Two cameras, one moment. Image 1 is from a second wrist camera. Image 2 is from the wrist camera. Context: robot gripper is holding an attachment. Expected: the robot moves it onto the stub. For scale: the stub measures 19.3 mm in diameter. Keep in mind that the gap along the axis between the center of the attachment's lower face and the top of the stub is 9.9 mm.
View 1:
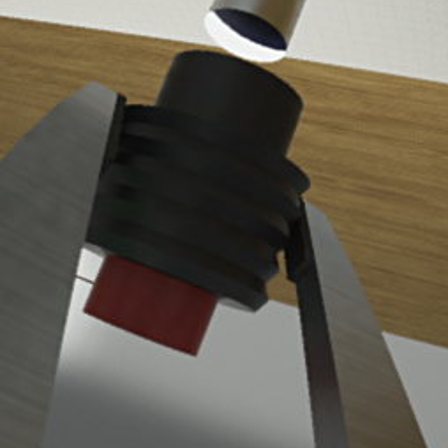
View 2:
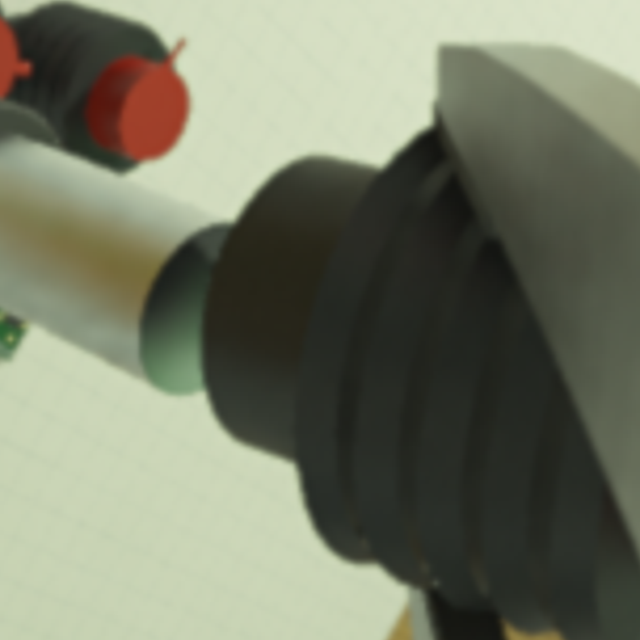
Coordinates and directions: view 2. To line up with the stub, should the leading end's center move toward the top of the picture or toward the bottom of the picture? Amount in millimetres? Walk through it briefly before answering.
Leading end at [294, 302], stub at [205, 310]
Gap along the axis ≈ 9.9 mm
Pushed straight on, it lands at [223, 271]
Its miss has a component of 43.0 px toward the top of the picture
Scale that way ≈ 9.63 px/mm
Offset = 43.0 / 9.63 = 4.5 mm
Final answer: 4.5 mm down
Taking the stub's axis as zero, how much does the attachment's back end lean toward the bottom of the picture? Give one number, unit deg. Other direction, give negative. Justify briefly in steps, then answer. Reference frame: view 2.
Leading end at [294, 302]
30 mm back along its center line: [557, 383]
If it were straight, that would be at [539, 414]
The difference has a component of 36.2 px toward the top of the picture
At about 11.12 px/mm, that's 36.2 / 11.12 = 3.3 mm
Its back end leans asin(3.3 / 30) = 6° that way, so its leading end points toward the bottom of the picture
Final answer: -6
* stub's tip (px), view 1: [245, 35]
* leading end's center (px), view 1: [237, 84]
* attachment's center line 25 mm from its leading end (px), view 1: [196, 189]
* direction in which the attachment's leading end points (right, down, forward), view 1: [0.37, -0.89, 0.28]
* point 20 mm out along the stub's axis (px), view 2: [352, 379]
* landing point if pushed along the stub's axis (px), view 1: [253, 47]
